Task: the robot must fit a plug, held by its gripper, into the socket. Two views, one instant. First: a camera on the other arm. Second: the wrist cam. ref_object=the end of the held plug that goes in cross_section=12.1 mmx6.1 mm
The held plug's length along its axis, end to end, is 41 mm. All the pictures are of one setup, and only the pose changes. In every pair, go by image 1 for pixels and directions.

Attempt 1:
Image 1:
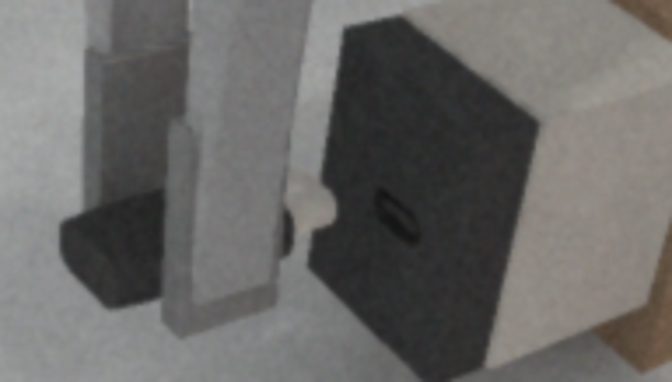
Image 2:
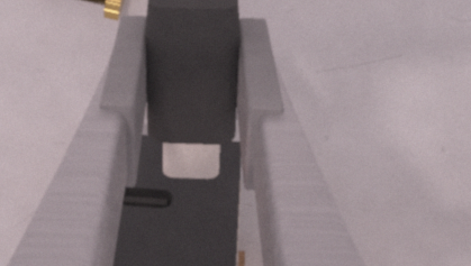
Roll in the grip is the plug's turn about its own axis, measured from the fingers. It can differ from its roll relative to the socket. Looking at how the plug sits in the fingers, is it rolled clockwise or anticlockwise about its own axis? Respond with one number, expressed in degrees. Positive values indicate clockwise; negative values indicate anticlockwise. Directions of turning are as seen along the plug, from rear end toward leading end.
1
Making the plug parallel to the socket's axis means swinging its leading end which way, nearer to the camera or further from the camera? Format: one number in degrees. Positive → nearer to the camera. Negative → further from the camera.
0
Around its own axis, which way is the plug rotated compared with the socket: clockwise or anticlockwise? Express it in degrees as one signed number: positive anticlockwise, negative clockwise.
3
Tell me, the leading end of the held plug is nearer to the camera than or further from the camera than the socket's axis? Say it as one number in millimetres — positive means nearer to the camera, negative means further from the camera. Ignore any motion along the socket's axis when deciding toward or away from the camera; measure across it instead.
-7.1
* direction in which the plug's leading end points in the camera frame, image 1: [0.75, -0.21, 0.63]
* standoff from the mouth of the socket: 9.2 mm

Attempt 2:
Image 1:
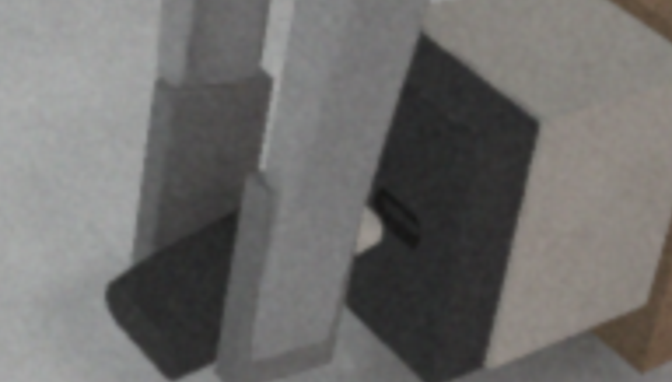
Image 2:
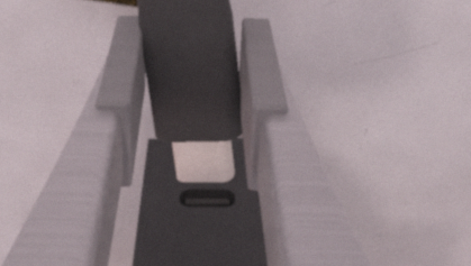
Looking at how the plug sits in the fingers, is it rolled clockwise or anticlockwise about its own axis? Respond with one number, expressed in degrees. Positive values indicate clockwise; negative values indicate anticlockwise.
12
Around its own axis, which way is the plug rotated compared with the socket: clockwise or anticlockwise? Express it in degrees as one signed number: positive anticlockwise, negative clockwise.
-11
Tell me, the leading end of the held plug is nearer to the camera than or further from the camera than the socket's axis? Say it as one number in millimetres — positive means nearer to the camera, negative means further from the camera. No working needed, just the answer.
3.3
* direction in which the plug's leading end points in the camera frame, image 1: [0.70, -0.37, 0.61]
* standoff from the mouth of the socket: 9.1 mm

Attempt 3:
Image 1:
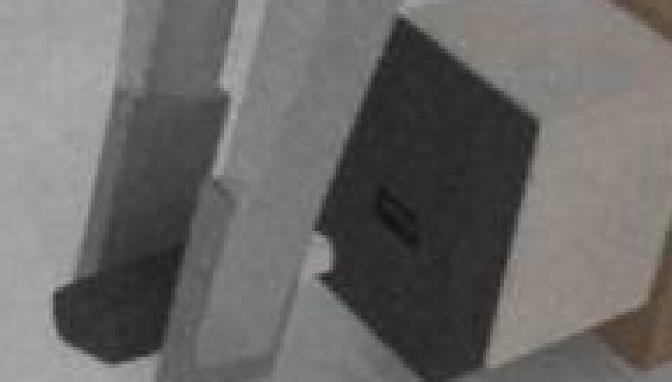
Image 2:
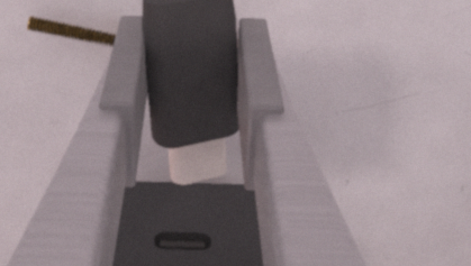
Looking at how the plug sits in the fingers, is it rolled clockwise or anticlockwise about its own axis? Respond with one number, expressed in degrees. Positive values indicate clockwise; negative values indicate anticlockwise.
-19
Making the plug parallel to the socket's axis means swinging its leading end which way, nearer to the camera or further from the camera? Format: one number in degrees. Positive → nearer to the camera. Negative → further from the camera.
5
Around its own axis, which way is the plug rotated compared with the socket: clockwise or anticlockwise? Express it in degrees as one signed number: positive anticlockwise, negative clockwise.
19
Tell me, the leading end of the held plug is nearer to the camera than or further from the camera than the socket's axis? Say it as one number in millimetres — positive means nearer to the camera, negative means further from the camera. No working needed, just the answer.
-4.4
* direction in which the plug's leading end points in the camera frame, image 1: [0.69, -0.21, 0.69]
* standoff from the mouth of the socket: 14.8 mm
